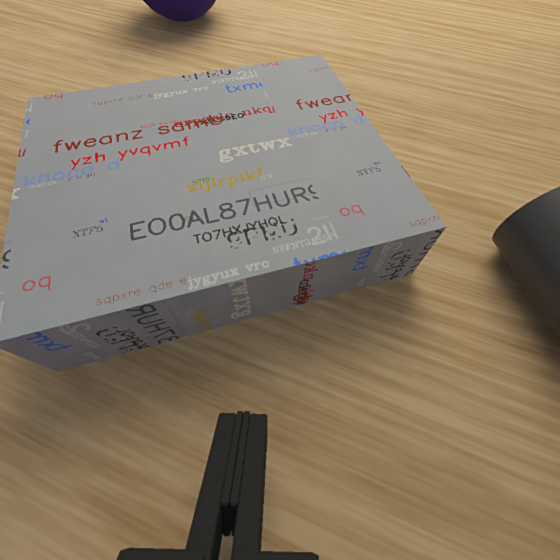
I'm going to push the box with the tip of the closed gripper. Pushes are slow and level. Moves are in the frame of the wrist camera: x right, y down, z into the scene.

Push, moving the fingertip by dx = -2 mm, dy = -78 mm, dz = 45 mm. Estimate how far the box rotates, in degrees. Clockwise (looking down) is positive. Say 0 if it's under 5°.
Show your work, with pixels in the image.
The push goes from (244, 424) to (252, 201).
In the image, it goes mostly up.
The center of mass is at (214, 183). Projected to the push's height, it's at (216, 193).
The push's line passes right of the center of mass.
Pushing up, right of the center of mass, turns it counterclockwise.
Answer: -10

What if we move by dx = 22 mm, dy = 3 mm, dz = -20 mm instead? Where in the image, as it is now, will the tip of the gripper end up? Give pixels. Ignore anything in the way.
(325, 474)

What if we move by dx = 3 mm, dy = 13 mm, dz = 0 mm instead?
(252, 468)

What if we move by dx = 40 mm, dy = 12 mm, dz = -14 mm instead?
(392, 496)

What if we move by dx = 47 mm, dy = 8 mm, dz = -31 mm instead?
(459, 532)

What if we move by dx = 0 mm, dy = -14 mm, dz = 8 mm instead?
(247, 371)

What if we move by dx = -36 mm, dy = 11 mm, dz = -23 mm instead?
(77, 519)
